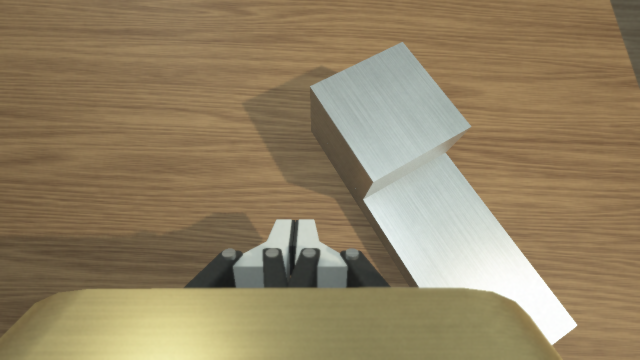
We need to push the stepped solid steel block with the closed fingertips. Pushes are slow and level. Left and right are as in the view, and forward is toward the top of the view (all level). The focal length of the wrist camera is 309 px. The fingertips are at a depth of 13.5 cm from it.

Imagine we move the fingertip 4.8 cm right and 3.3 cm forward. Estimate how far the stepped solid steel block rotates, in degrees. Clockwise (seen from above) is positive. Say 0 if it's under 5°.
11
